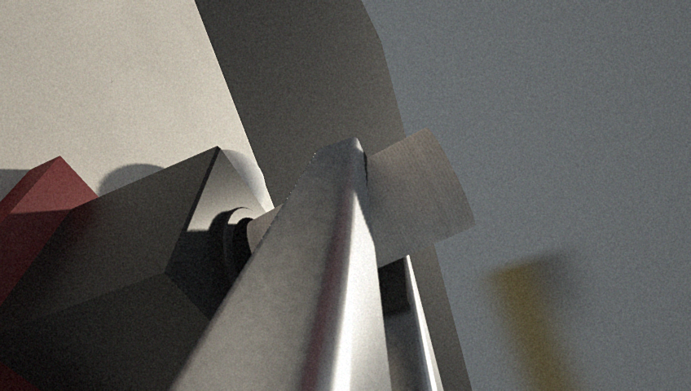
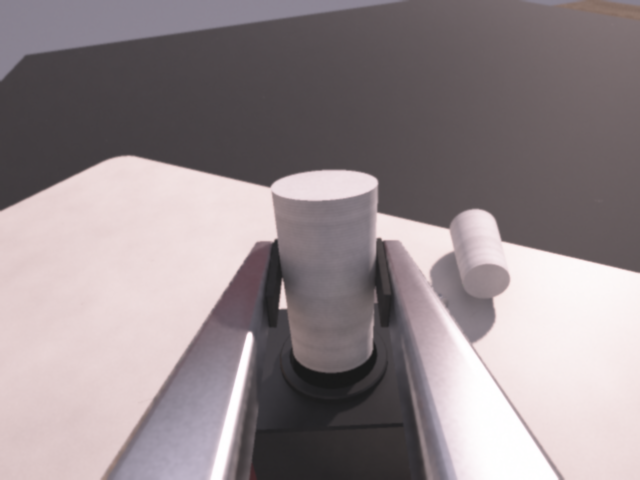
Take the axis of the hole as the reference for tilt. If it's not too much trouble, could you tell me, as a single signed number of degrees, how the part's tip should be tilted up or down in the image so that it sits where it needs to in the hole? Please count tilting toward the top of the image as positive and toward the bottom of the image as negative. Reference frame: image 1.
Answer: +6°
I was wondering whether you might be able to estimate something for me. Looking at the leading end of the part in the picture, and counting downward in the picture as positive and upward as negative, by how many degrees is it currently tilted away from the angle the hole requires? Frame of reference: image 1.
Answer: +6°
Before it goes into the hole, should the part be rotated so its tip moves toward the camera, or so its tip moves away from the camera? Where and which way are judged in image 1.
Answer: It should be rotated so its tip moves away from the camera.
